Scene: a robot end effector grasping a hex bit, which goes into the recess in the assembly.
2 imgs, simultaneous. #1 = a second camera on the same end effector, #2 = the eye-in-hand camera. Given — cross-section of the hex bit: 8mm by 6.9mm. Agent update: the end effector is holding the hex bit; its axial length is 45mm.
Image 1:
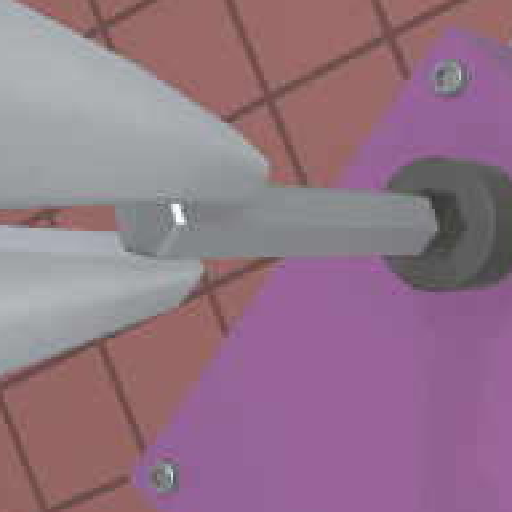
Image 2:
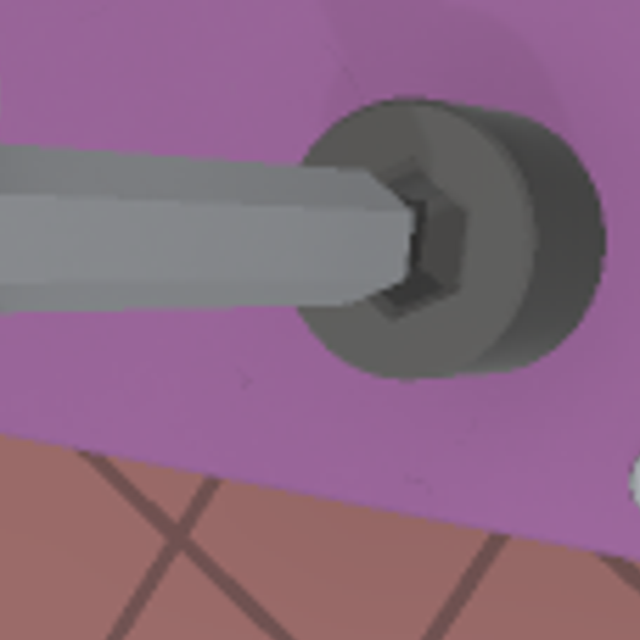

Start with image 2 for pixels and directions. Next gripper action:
It's lined up and straight, so guide it straight in.
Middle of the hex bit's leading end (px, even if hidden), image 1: (412, 223)
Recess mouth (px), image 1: (432, 224)
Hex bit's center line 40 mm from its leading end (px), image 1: (188, 217)
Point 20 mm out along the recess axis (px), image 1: (341, 221)
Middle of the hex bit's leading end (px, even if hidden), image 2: (361, 237)
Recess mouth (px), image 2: (402, 238)
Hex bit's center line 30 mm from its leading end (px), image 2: (36, 229)
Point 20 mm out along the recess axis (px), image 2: (217, 232)
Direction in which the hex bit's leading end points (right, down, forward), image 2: [0.31, 0.00, 0.95]
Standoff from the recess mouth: 0.0049 m
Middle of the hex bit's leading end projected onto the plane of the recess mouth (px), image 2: (402, 239)
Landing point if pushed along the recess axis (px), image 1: (432, 223)
